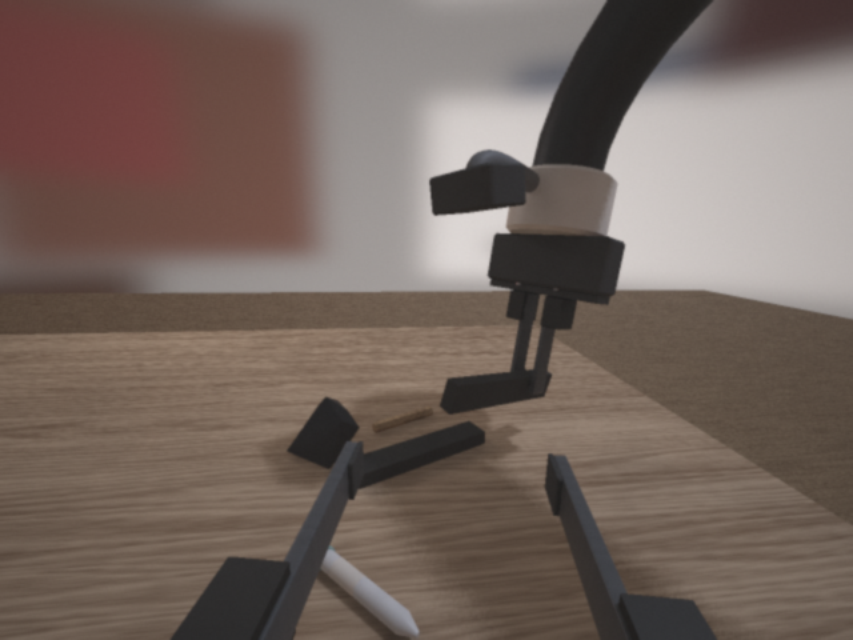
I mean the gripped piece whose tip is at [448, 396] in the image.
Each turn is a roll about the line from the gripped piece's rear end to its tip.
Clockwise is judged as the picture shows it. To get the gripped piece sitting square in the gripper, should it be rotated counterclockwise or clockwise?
counterclockwise
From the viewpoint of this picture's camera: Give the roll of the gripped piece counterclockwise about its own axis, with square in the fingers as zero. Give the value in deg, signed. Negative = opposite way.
-9
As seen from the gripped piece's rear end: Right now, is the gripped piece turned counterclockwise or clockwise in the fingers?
counterclockwise
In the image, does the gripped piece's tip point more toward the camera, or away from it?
toward
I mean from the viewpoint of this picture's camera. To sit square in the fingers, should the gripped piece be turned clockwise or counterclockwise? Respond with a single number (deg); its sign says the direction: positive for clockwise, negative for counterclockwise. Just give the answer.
-9
